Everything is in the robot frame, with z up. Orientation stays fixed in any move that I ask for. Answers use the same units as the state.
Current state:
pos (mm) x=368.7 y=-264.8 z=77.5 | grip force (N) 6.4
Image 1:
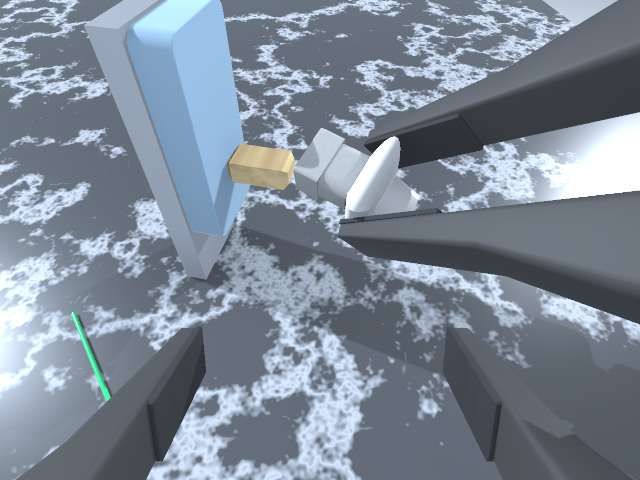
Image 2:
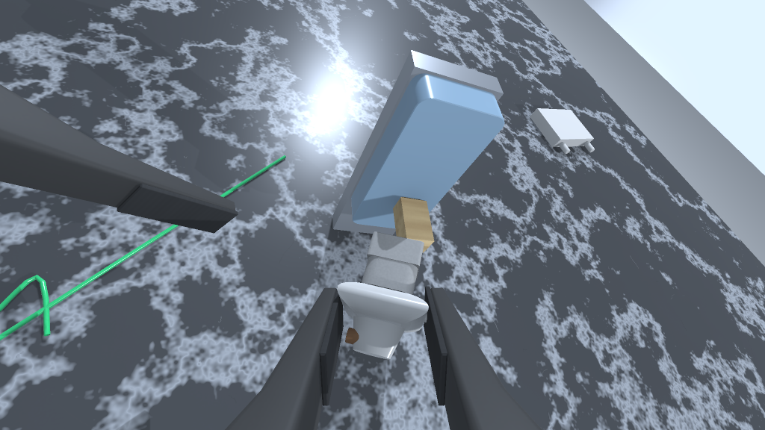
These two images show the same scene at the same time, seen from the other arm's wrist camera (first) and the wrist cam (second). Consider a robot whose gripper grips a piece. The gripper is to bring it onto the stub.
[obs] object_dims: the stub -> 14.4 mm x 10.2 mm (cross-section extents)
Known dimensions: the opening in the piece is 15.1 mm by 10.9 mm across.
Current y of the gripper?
-264.8
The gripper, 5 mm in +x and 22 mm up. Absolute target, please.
x=373.7 y=-264.8 z=99.5
